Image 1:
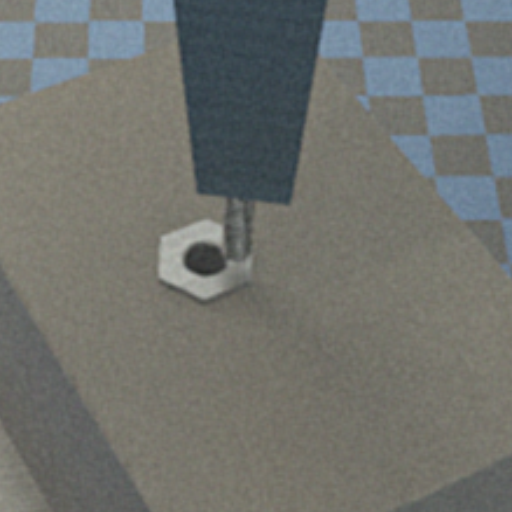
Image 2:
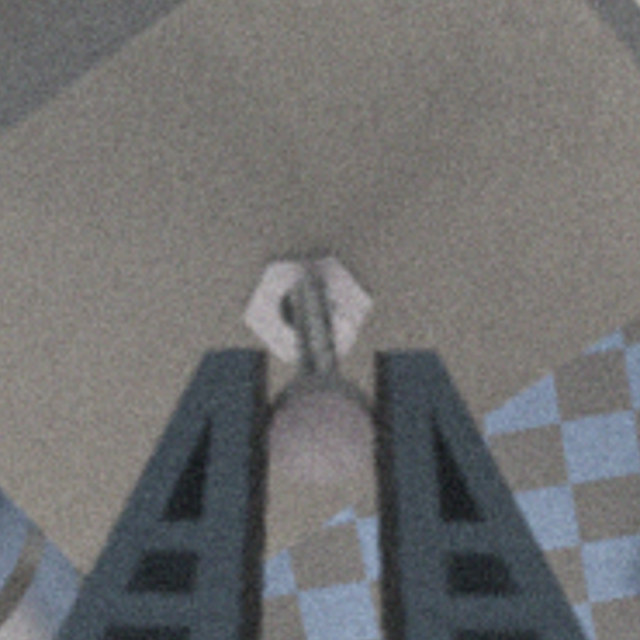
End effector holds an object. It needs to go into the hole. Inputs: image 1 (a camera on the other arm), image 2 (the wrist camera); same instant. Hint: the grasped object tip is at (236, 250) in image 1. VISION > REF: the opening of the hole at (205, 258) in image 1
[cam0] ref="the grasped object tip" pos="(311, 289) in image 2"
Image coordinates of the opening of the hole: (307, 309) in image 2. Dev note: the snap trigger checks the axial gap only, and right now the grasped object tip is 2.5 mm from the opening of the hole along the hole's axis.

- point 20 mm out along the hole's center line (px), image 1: (208, 146)
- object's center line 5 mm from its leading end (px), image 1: (237, 223)
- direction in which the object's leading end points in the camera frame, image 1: [-0.03, 0.63, 0.78]
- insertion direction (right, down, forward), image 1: [-0.03, 0.63, 0.78]
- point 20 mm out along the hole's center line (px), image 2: (315, 434)
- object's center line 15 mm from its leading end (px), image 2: (317, 381)
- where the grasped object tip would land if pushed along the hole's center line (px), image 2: (310, 275)
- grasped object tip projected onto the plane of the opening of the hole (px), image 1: (235, 264)
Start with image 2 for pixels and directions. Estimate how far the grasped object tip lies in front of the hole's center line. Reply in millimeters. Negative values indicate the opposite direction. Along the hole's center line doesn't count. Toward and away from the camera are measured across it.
3.9
